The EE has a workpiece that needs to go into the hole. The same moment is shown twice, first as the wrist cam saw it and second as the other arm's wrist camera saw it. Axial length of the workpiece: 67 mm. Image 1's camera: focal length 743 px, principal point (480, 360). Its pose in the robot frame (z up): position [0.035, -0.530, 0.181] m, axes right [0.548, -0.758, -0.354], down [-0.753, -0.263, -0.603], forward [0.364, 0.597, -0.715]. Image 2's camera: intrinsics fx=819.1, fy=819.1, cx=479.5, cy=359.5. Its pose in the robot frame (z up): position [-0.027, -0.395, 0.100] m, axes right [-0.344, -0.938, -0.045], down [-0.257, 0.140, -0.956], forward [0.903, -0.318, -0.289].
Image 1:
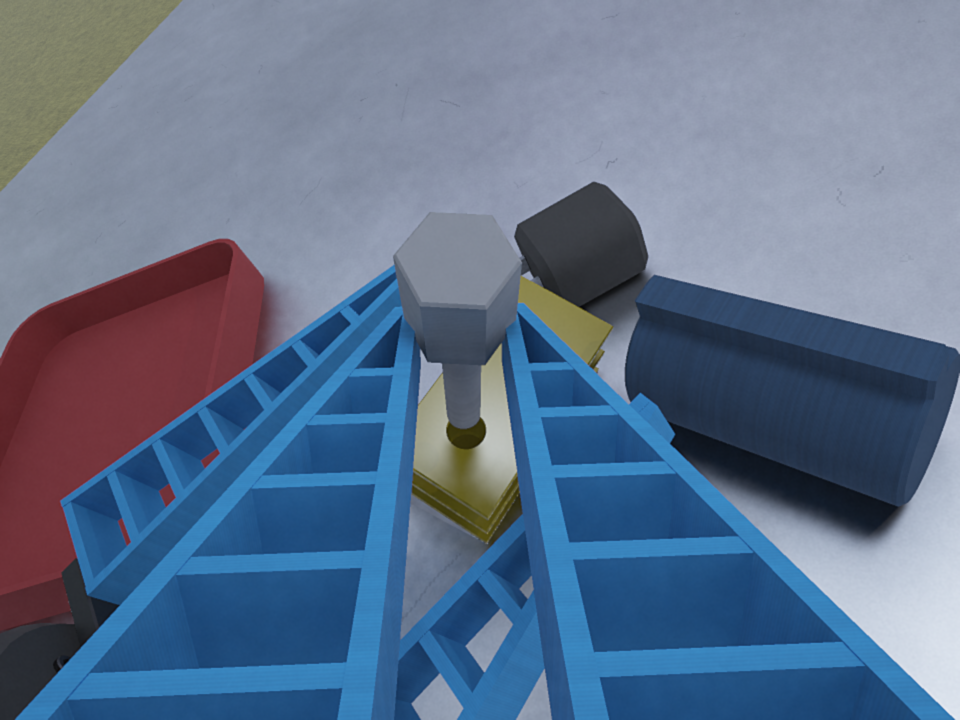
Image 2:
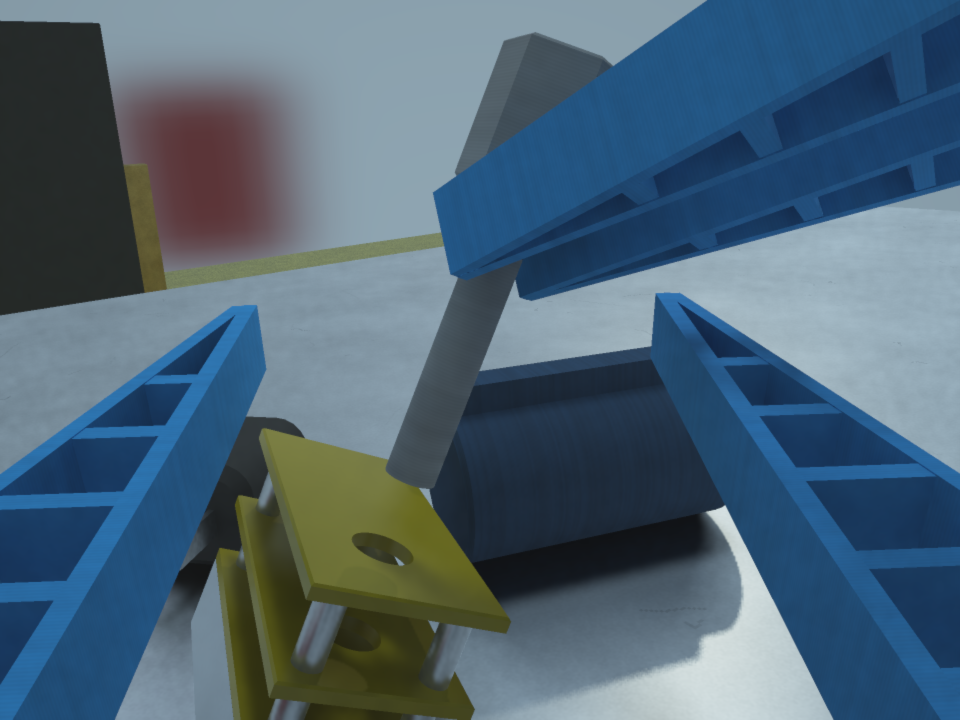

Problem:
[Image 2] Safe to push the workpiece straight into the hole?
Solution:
Yes. It's lined up and straight, so guide it straight in.
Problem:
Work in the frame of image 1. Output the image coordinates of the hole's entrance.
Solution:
(466, 430)
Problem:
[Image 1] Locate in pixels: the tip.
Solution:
(463, 412)
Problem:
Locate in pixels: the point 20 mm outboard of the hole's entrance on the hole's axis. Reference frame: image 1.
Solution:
(465, 400)
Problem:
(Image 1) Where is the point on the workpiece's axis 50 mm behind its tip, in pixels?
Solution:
(459, 310)
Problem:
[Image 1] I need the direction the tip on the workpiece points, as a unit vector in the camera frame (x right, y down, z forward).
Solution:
[0.00, 0.43, 0.90]
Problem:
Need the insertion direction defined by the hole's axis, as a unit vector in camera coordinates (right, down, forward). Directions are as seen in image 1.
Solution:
[0.00, 0.43, 0.90]
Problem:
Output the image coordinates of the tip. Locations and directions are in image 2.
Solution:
(409, 476)
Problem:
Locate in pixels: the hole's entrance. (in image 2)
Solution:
(382, 548)
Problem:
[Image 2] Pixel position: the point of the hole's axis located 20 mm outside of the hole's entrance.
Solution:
(427, 433)
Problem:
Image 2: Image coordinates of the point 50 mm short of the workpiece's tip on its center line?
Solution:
(527, 173)
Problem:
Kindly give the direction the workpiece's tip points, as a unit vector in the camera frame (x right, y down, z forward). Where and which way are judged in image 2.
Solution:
[-0.36, 0.92, 0.13]
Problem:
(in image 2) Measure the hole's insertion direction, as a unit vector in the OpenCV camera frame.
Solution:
[-0.36, 0.92, 0.13]
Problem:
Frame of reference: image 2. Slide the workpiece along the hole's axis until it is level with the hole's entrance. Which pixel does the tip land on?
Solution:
(382, 549)
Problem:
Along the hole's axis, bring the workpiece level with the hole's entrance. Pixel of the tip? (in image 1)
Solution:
(464, 430)
